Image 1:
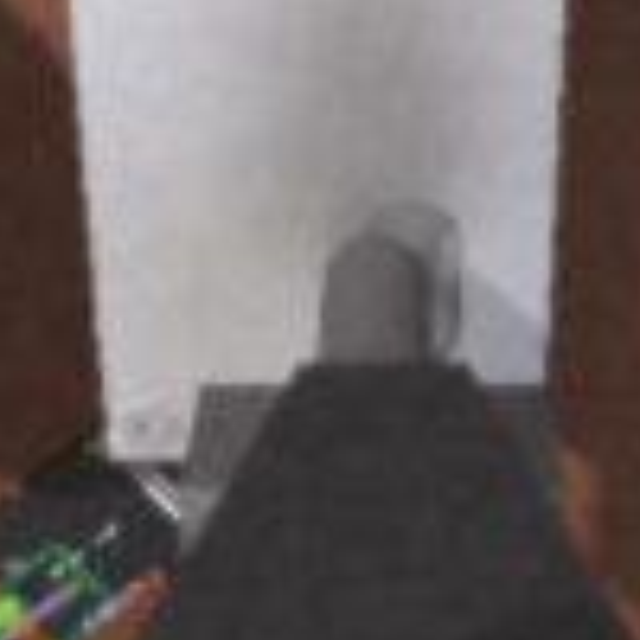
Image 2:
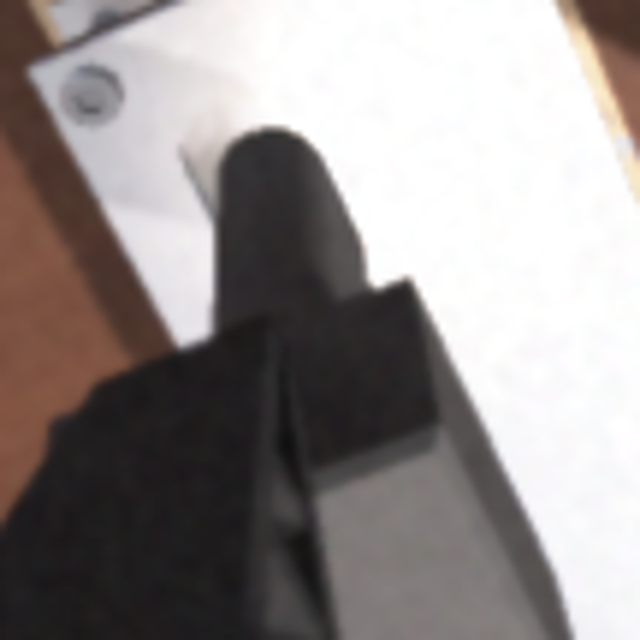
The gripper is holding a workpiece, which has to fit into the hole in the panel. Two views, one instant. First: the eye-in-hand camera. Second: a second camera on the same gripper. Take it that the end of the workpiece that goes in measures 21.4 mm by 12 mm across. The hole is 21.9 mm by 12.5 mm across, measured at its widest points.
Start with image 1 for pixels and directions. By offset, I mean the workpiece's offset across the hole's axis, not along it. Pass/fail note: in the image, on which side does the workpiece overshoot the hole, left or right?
Left

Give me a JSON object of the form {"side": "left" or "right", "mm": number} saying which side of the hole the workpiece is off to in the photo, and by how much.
{"side": "left", "mm": 4.3}

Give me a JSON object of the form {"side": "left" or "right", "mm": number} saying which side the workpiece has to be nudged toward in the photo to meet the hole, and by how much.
{"side": "right", "mm": 4.3}
